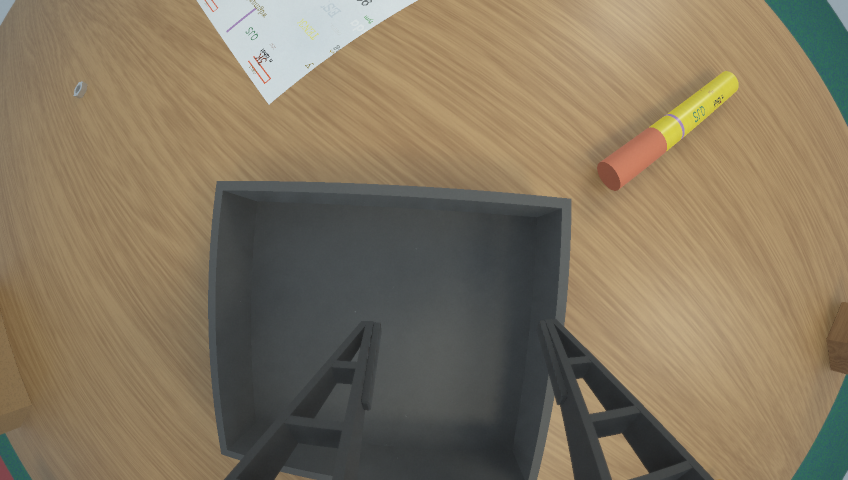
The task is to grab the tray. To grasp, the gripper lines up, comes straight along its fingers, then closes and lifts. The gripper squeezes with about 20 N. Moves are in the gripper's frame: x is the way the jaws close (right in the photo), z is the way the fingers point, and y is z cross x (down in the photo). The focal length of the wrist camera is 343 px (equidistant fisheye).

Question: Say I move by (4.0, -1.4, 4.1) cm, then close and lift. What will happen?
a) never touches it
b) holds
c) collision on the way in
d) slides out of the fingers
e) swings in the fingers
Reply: b

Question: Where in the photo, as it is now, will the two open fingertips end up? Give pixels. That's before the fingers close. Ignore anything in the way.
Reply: (490, 227) and (605, 228)

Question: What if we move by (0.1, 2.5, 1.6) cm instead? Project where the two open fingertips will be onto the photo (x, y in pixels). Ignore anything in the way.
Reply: (393, 338) and (518, 337)

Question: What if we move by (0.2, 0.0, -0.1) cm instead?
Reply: (386, 329) and (543, 327)

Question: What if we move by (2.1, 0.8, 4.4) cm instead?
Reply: (440, 266) and (553, 265)
